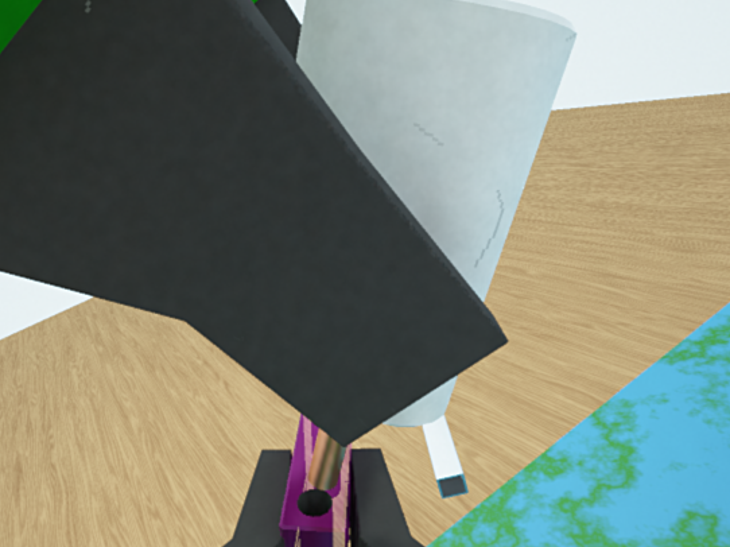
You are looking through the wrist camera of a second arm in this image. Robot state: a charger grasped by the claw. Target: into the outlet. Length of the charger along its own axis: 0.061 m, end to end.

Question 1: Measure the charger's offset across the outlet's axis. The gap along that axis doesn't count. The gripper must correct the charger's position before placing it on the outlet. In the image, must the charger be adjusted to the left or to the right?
To the left

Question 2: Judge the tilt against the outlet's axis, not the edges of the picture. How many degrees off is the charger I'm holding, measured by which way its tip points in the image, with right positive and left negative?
-12°

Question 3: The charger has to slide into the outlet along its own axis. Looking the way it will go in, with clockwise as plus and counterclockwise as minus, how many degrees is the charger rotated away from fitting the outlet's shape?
+10°

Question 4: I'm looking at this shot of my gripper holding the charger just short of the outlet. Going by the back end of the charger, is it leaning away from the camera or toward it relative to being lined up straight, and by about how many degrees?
Away from the camera, 4°

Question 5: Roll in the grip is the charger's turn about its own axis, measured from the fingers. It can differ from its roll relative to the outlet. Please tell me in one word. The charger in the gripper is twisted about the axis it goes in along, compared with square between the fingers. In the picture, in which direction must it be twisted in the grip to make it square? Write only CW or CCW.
CCW
